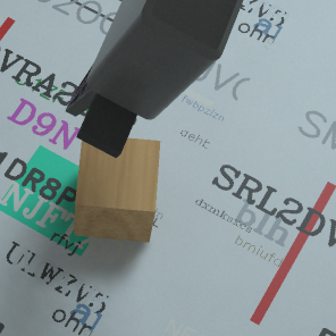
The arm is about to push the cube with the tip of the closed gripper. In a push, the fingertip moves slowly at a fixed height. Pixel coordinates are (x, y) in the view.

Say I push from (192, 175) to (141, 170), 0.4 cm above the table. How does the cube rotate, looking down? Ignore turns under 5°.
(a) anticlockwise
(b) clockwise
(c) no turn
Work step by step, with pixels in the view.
In the view, it goes mostly left.
The center of mass is at (116, 189). Projected to the push's height, it's at (114, 201).
The push's line passes above the center of mass.
Pushing left, above the center of mass, turns it counterclockwise.
Answer: a
